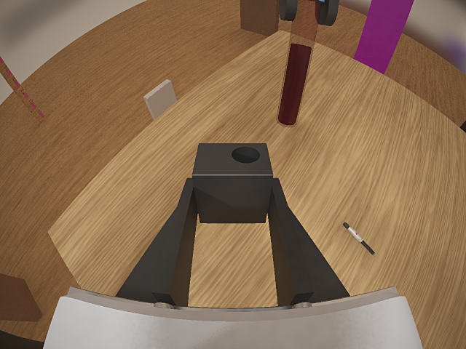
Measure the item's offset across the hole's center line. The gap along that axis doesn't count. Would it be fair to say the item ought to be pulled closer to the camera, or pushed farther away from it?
pulled

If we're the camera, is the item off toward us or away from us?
away from us

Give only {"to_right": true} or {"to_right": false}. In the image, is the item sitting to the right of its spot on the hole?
{"to_right": true}

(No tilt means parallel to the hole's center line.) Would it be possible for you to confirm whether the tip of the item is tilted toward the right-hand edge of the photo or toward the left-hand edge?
It is tilted toward the left-hand edge.

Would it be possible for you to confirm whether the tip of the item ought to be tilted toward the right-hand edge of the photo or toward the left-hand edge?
It ought to be tilted toward the right-hand edge.

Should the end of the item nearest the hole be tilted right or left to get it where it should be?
right
